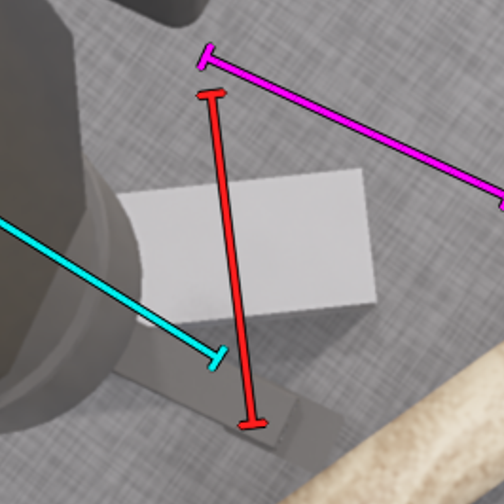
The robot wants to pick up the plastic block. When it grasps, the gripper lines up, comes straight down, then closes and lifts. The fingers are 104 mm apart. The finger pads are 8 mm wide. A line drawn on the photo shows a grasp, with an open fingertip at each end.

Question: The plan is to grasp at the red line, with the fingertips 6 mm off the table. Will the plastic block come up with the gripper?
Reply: Yes.
